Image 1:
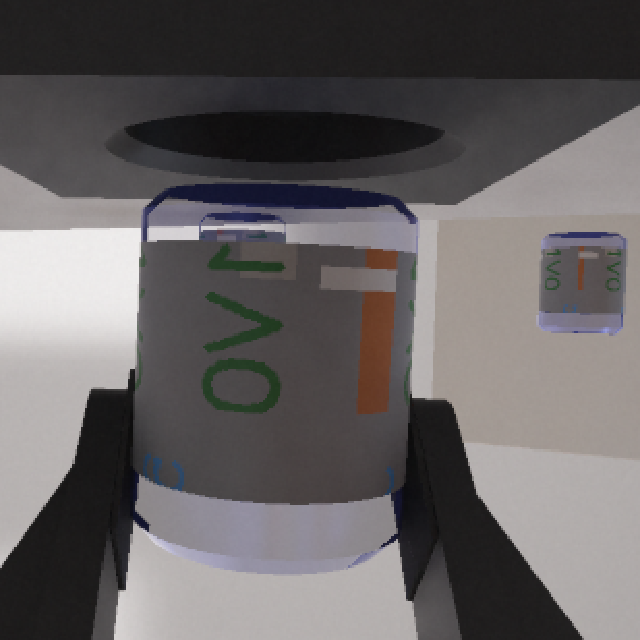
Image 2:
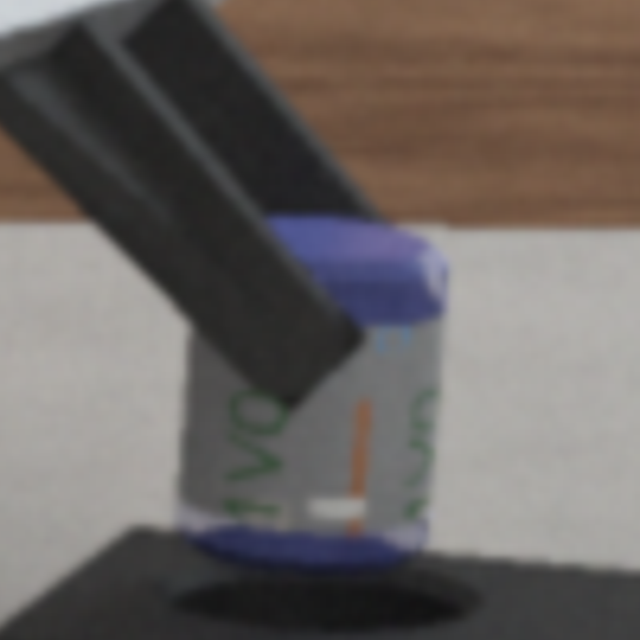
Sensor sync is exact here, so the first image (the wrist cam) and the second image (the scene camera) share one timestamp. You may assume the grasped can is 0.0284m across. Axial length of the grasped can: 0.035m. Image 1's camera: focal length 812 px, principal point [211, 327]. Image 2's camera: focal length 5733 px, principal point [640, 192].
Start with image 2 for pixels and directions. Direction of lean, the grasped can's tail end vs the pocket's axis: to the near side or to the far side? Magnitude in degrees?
1° to the near side

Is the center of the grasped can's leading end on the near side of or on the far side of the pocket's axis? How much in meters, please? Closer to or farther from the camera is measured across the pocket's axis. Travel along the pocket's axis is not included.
0.0004 m to the far side

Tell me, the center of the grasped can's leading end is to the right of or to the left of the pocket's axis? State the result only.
left

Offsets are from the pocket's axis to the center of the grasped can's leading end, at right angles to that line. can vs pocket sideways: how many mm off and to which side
2.2 mm, left
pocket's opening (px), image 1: [281, 153]
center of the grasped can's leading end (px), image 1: [279, 197]
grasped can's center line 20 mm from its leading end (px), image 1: [270, 389]
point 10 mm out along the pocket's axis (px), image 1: [278, 247]
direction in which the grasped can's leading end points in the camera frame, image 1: [0.04, -1.00, -0.06]
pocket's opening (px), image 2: [318, 593]
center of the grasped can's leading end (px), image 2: [300, 548]
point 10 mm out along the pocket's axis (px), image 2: [322, 506]
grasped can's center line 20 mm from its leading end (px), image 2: [313, 373]
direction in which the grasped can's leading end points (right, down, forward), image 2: [-0.08, 0.98, 0.17]
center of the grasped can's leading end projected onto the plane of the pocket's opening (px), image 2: [298, 592]
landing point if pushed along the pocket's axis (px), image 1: [281, 149]

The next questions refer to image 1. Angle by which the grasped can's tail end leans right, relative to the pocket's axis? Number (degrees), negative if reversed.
-1

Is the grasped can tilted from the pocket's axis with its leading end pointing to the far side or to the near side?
near side
